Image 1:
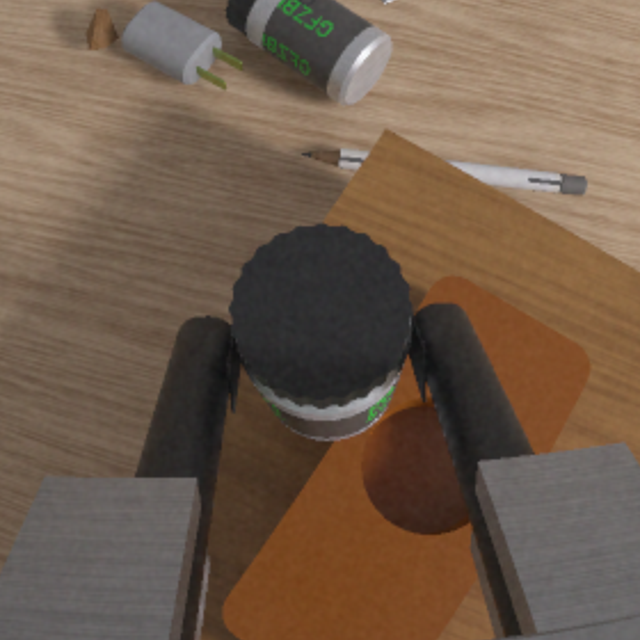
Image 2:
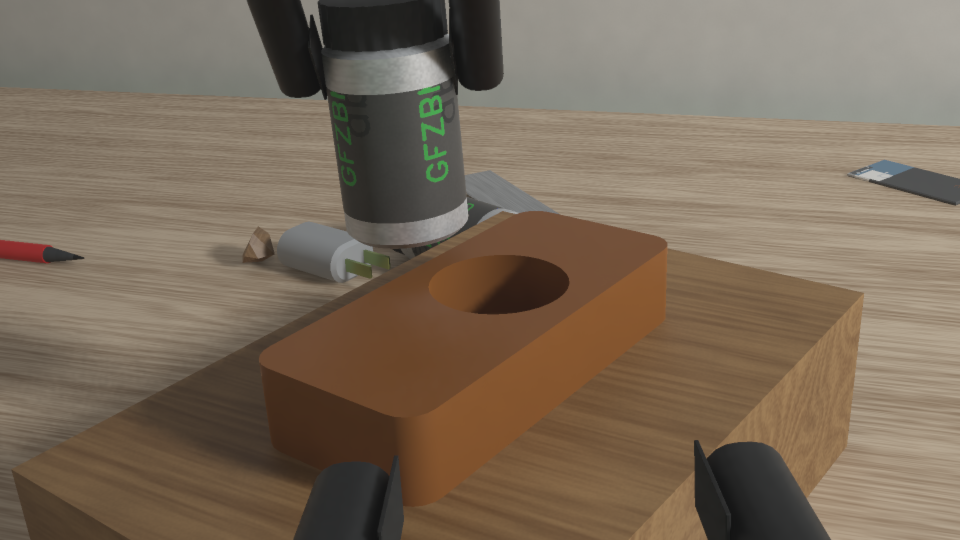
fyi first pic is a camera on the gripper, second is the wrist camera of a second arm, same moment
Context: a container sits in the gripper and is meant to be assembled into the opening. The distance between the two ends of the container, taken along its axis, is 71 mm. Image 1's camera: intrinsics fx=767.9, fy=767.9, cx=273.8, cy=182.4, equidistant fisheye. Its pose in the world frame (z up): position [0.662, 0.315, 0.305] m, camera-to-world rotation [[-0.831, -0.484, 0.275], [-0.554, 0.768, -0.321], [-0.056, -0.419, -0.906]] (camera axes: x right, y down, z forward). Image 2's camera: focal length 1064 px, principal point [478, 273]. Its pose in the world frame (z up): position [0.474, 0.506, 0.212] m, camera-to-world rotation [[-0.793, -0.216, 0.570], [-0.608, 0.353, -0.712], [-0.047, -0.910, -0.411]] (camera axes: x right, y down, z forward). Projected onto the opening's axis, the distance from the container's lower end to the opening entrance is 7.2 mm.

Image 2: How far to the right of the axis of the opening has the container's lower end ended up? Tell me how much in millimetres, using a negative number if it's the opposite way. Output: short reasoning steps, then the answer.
Leading end at [408, 227], opening at [498, 282]
Gap along the axis ≈ 7.2 mm
Pushed straight in, it lands at [409, 248]
Its miss has a component of 86.6 px to the left
Scale that way ≈ 3.34 px/mm
Offset = 86.6 / 3.34 = 25.9 mm
Final answer: -25.9

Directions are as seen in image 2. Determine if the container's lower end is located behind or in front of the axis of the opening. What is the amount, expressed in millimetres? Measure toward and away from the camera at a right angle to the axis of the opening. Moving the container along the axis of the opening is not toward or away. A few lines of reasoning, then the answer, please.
Leading end at [408, 227], opening at [498, 282]
Gap along the axis ≈ 7.2 mm
Pushed straight in, it lands at [409, 248]
Its miss has a component of 39.5 px away from the viewer
Scale that way ≈ 1.35 px/mm
Offset = 39.5 / 1.35 = 29.3 mm
Final answer: 29.3 mm behind

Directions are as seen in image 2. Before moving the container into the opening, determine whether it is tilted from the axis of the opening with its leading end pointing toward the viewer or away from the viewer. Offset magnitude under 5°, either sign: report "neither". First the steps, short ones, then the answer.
If it were straight, the container would be seen about 68° from end-on
It's seen about 69° from end-on
Its tail end leans 69 - 68 = 1° away from the viewer, so its leading end points toward the viewer
Final answer: neither
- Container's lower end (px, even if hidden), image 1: [328, 375]
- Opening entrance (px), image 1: [432, 465]
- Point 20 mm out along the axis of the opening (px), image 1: [443, 460]
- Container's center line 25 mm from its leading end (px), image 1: [326, 357]
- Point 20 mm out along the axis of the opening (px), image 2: [496, 217]
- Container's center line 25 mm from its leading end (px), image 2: [399, 149]
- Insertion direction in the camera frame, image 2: [0.05, 0.91, 0.41]
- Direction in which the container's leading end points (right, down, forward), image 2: [0.08, 0.91, 0.41]
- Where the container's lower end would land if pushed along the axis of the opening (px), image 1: [328, 379]
